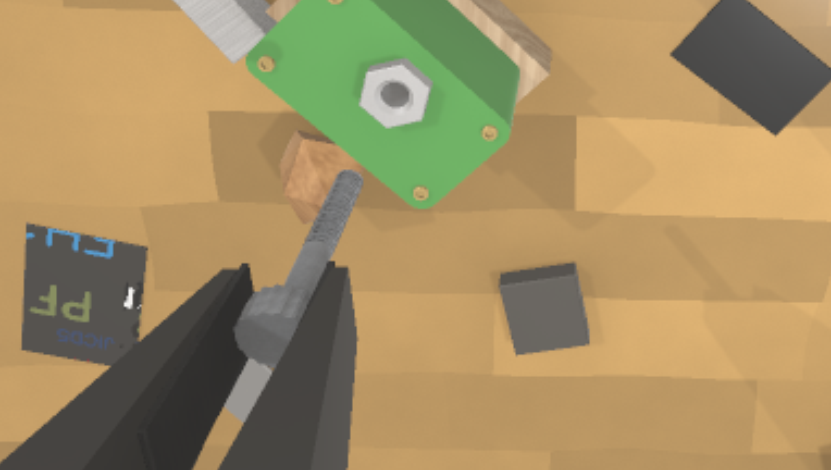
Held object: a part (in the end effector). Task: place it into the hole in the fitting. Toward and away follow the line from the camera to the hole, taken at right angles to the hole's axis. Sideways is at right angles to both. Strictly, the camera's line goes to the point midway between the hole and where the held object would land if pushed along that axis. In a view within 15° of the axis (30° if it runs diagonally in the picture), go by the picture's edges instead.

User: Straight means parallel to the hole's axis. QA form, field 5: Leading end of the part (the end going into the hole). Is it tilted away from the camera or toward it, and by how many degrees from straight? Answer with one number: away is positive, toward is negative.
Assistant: -9°
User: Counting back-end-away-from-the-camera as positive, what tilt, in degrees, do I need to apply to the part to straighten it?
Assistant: -9 degrees
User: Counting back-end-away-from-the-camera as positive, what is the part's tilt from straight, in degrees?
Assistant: 9 degrees
